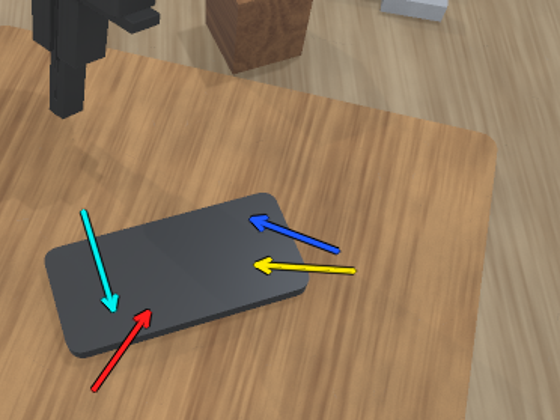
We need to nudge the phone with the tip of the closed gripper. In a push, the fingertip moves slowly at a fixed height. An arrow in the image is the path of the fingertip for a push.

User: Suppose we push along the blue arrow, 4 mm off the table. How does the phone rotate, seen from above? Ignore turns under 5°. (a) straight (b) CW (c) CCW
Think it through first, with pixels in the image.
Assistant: The push goes from [337, 251] to [252, 219].
In the image, it goes mostly left.
The center of mass is at [176, 271].
The push's line passes above the center of mass.
Pushing left, above the center of mass, turns it counterclockwise.
Answer: c
